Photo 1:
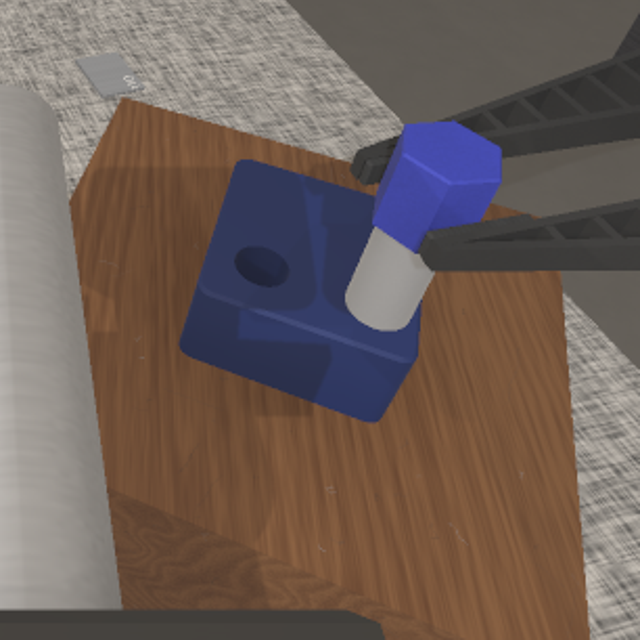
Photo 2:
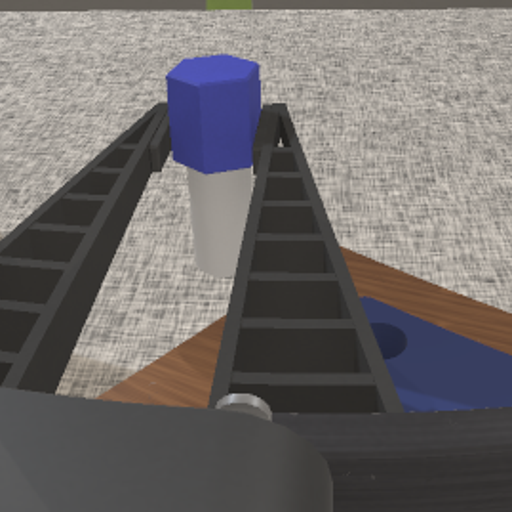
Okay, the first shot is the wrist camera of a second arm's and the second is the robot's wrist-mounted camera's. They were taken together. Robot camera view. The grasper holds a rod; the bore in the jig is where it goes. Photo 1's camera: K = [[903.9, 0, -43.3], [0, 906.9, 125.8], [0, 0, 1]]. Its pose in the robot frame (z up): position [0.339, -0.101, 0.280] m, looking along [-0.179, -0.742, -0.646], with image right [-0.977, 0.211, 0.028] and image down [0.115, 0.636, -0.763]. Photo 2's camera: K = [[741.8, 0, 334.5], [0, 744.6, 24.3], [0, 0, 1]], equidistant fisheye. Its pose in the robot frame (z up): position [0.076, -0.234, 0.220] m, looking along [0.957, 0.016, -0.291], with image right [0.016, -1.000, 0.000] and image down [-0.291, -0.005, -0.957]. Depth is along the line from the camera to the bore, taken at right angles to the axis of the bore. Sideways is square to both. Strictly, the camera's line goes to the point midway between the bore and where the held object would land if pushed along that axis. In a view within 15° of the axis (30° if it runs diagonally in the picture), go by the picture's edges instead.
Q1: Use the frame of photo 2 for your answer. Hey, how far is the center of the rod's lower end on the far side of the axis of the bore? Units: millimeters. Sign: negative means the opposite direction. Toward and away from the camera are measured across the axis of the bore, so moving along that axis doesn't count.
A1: -0.7

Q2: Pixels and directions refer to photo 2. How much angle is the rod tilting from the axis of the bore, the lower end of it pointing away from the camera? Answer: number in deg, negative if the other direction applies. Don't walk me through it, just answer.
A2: -1

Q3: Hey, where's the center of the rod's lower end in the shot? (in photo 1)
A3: (377, 305)

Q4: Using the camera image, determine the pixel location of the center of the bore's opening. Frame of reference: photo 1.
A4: (261, 266)

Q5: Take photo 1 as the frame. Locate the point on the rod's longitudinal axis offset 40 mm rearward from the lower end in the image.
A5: (440, 175)

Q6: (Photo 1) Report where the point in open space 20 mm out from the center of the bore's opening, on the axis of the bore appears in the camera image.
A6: (281, 214)

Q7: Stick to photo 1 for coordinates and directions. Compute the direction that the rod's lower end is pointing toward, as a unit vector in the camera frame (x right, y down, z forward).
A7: [0.00, 0.76, 0.65]

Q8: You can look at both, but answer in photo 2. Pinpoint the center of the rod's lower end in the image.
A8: (225, 259)

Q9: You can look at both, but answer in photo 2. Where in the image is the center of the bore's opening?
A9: (378, 340)

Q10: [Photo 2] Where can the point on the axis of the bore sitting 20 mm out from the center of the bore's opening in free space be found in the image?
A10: (380, 277)

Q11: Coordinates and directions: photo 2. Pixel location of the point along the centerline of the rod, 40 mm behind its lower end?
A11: (214, 98)

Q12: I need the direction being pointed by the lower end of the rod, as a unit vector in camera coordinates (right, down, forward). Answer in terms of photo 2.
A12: [0.00, 0.96, 0.27]

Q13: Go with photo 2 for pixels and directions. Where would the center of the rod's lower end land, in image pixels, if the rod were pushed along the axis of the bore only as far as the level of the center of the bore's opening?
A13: (233, 345)

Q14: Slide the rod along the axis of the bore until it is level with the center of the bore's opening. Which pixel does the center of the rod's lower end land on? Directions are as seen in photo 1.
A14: (341, 375)
